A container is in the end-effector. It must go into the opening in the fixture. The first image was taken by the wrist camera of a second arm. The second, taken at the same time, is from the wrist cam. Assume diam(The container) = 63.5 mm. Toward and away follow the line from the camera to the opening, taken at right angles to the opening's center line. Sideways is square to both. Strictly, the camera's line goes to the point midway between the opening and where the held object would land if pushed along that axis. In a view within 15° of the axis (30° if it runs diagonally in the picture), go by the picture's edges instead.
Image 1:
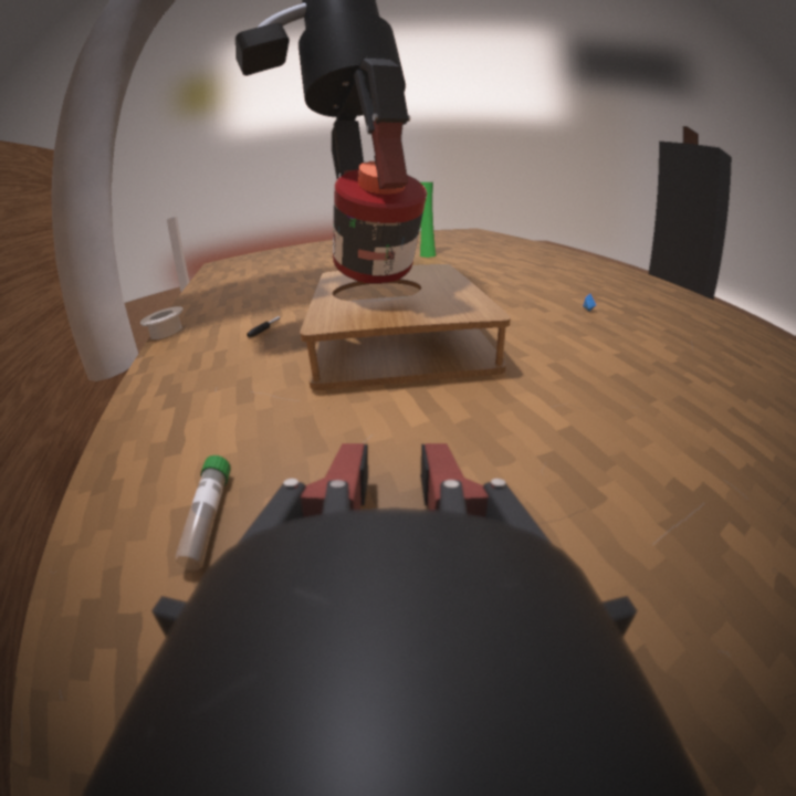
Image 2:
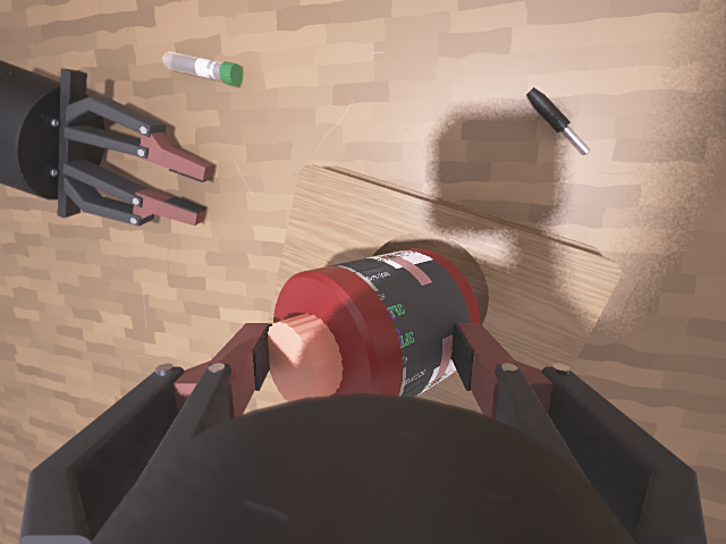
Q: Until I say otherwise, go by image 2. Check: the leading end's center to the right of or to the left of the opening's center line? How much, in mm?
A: Right, 5.1 mm
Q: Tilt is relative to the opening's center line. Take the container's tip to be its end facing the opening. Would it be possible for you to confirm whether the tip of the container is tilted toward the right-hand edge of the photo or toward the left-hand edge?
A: It is tilted toward the right-hand edge.
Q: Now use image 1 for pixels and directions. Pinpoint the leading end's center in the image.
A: (372, 260)
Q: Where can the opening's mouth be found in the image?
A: (376, 288)
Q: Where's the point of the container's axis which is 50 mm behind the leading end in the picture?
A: (378, 205)
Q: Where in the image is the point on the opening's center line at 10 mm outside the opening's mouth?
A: (375, 276)
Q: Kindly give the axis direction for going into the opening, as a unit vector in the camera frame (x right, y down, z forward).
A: [0.05, 0.85, 0.52]
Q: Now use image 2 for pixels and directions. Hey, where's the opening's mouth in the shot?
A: (421, 296)
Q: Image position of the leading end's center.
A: (424, 311)
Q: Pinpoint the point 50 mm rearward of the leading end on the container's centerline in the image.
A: (349, 341)
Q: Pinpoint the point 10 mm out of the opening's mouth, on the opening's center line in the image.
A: (417, 302)
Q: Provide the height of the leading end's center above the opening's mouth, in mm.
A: 22.7 mm
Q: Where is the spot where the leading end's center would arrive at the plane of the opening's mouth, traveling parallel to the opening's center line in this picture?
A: (431, 297)
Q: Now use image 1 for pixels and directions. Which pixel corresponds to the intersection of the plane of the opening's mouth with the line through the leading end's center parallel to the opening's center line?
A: (374, 287)
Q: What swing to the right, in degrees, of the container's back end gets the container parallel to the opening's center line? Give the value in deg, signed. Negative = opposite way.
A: -8
